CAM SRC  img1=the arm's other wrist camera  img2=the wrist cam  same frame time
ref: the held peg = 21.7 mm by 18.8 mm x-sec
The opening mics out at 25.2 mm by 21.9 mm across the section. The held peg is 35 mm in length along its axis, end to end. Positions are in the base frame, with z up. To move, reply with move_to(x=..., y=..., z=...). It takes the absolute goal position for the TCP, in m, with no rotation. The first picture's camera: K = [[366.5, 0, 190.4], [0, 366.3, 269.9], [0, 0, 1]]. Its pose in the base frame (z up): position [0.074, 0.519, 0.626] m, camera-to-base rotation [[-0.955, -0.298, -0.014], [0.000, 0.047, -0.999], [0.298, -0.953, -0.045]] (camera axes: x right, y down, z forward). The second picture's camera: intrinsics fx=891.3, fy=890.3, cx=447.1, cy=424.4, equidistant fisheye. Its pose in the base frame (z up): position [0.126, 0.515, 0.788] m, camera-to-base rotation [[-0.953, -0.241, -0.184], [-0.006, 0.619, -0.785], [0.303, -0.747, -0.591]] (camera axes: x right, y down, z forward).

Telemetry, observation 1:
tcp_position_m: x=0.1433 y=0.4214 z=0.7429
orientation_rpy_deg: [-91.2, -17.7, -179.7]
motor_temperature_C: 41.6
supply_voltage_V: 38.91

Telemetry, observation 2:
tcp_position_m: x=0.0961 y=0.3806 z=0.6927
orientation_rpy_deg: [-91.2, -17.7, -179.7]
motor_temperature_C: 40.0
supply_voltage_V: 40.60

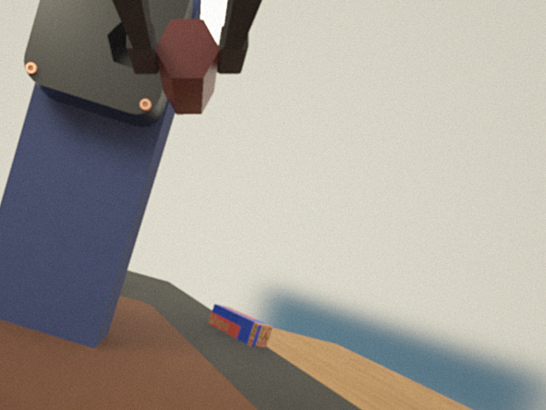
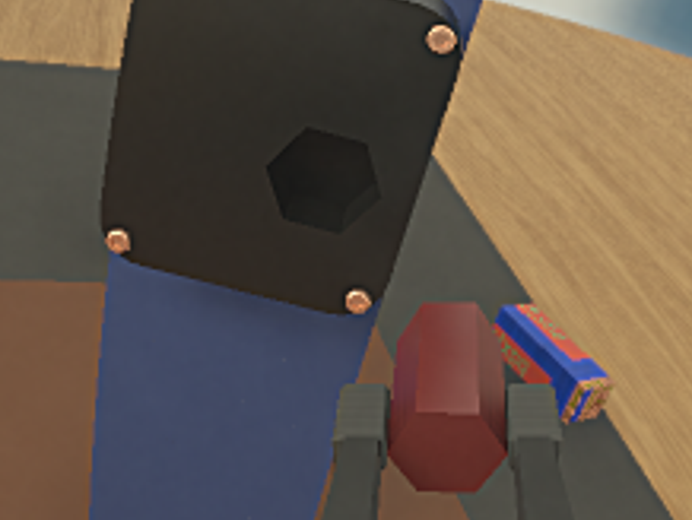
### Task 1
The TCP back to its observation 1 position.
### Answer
move_to(x=0.1433, y=0.4214, z=0.7429)
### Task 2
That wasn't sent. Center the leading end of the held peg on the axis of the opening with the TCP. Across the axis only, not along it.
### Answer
move_to(x=0.1300, y=0.3806, z=0.7128)
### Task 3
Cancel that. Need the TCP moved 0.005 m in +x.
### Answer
move_to(x=0.1011, y=0.3806, z=0.6927)
